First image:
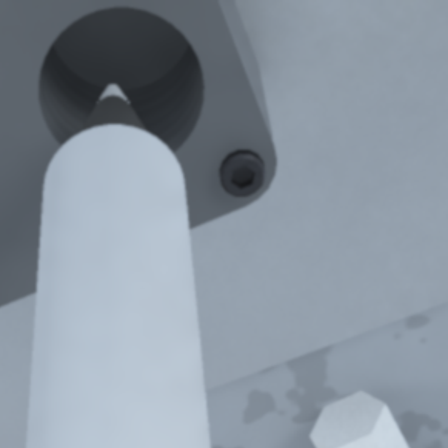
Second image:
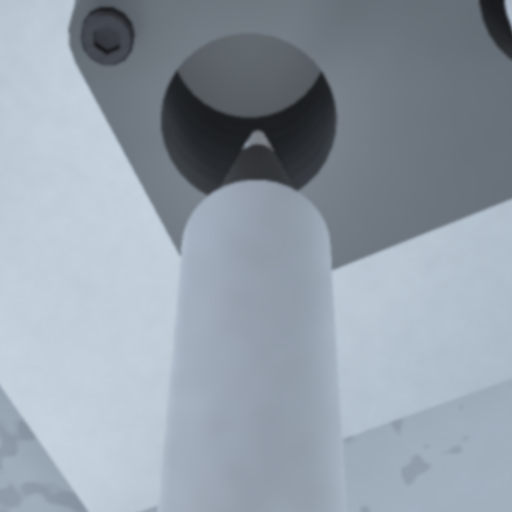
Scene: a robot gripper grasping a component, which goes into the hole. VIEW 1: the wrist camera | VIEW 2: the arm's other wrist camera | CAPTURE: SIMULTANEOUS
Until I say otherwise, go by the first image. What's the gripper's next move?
It's lined up and straight, so push it straight in.
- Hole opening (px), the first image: (121, 93)
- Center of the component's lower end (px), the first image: (112, 90)
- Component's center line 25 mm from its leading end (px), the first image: (114, 178)
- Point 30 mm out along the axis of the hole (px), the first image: (122, 199)
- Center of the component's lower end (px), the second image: (257, 137)
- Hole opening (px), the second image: (248, 123)
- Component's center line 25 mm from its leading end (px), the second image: (256, 233)
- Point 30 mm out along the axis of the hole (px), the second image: (248, 239)
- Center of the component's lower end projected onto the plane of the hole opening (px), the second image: (257, 131)
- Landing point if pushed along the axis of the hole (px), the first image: (112, 85)

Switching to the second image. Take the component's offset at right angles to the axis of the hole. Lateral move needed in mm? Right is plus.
-1.2 mm
